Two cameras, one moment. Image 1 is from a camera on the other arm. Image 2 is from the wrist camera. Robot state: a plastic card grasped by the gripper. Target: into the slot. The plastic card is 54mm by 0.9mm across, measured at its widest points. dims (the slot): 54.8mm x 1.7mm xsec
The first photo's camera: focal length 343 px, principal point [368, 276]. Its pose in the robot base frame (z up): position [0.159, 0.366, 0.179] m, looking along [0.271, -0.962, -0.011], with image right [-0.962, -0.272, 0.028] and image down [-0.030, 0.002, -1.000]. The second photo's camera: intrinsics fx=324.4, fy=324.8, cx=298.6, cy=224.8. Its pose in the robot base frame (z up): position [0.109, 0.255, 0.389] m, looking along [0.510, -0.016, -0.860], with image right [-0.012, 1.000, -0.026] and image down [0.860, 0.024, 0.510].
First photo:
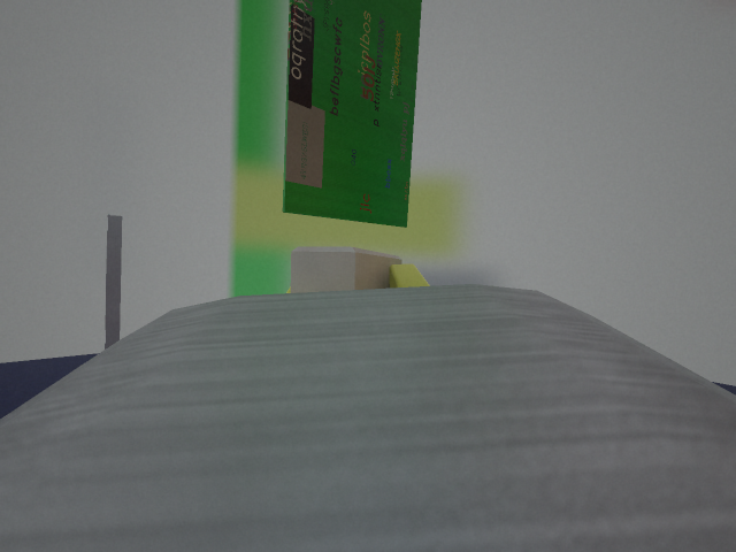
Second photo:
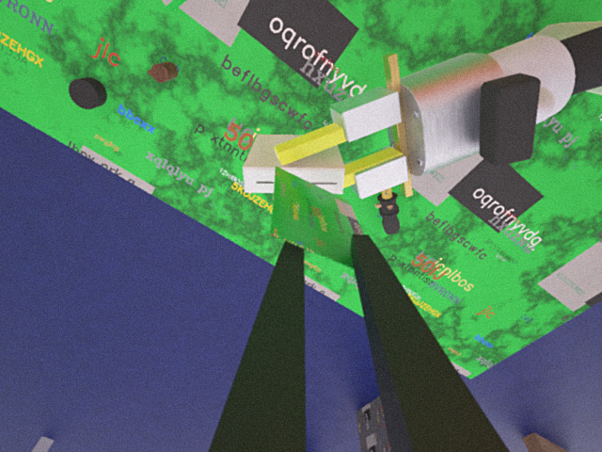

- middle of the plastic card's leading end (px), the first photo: [355, 221]
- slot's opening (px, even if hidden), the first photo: [355, 252]
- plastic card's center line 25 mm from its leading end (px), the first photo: [359, 141]
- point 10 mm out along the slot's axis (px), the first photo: [356, 223]
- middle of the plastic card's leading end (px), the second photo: [313, 184]
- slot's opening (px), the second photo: [296, 183]
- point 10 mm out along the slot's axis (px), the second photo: [296, 189]
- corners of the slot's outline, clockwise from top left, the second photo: [257, 181], [336, 182], [336, 184], [257, 183]
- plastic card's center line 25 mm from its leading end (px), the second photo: [316, 199]
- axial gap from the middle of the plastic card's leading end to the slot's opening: 9.4 mm
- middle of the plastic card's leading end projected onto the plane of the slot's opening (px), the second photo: [312, 178]
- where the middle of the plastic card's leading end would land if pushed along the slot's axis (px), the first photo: [354, 250]
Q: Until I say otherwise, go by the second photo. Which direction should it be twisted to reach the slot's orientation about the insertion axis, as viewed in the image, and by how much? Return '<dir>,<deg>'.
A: counterclockwise,27
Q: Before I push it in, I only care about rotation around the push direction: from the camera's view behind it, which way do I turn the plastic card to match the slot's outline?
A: Counterclockwise
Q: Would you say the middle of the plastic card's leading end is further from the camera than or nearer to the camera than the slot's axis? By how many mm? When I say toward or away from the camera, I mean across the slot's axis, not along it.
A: 2.8 mm nearer
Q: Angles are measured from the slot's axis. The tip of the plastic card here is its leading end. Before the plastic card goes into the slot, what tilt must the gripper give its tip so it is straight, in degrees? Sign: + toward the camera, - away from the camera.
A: +3°
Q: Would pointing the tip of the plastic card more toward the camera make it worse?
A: No
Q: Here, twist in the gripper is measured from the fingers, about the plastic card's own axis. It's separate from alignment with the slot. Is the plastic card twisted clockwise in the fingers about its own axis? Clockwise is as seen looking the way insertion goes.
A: yes
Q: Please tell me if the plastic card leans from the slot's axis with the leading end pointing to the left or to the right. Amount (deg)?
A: 3 deg left
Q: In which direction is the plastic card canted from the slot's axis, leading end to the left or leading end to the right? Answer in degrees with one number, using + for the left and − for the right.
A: 3
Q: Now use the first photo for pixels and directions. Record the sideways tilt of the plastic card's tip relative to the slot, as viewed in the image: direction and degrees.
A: Left, 2°
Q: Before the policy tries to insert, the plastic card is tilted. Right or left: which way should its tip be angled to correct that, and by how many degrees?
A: Right, 2 degrees
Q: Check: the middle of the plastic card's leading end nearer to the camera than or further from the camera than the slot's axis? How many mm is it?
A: 11.2 mm nearer
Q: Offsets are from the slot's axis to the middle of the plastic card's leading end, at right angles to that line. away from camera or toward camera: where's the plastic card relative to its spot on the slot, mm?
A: toward camera, 11.2 mm
